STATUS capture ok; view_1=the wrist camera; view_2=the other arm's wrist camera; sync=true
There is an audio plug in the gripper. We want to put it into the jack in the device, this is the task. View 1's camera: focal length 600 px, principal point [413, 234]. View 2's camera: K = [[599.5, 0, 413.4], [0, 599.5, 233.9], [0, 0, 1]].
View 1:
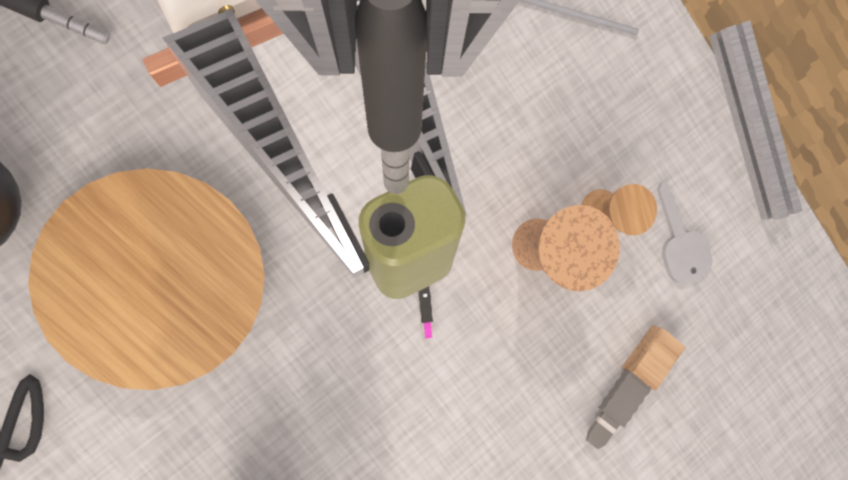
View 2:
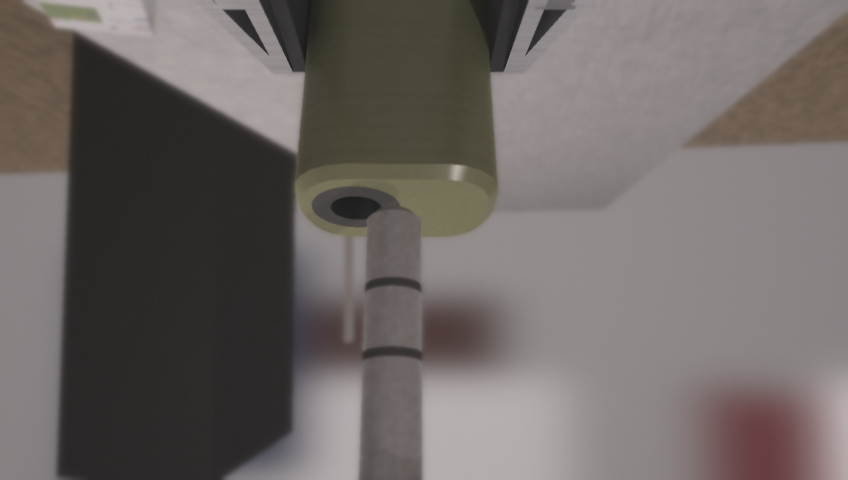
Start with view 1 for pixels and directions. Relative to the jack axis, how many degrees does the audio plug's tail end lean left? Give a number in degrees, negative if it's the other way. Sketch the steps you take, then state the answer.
Tip at [396, 183]
50 mm back along its center line: [392, 73]
If it were straight, that would be at [392, 73]
The difference has a component of 0.0 px right
At about 5.81 px/mm, that's 0.0 / 5.81 = 0.0 mm
Its tail end leans asin(0.0 / 50) = 0° that way
=> 0
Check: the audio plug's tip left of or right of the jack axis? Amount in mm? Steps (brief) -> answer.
Tip at [396, 183], jack at [392, 224]
Gap along the axis ≈ 4.8 mm
Pushed straight in, it lands at [396, 190]
Its miss has a component of 5.9 px right
Scale that way ≈ 3.89 px/mm
Offset = 5.9 / 3.89 = 1.5 mm
=> Right, 1.5 mm
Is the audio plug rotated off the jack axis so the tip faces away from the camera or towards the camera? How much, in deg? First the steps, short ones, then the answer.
Tip at [396, 183]
50 mm back along its center line: [392, 73]
If it were straight, that would be at [392, 73]
The difference has a component of 0.0 px away from the camera
At about 5.08 px/mm, that's 0.0 / 5.08 = 0.0 mm
Its tail end leans asin(0.0 / 50) = 0° that way
=> 0°
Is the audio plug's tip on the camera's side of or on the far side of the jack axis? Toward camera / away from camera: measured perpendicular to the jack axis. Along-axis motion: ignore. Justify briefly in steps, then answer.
View 1: tip at [396, 183], jack at [392, 224]
View 2: tip at [394, 214], jack at [356, 208]
Let g be the gap along the axis, d the offset away from view 1's camera, and s the offset to the right in view 1
s ≈ 1.5 mm
In view 1 it looks 10.2 mm out along the axis: 0.32 g + 0.95 d - 0.01 s = 10.2
In view 2 it looks 0.6 mm out along the axis: 0.89 g - 0.43 d + 0.15 s = 0.6
Solving: g = 4.8 mm, d = 9.1 mm
=> Far side
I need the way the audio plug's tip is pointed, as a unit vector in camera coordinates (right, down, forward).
[-0.02, 0.30, 0.95]
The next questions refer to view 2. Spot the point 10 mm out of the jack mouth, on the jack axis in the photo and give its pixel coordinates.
[353, 278]
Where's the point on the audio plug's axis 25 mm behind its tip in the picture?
[391, 437]
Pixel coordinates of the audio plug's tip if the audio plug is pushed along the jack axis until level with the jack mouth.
[394, 179]
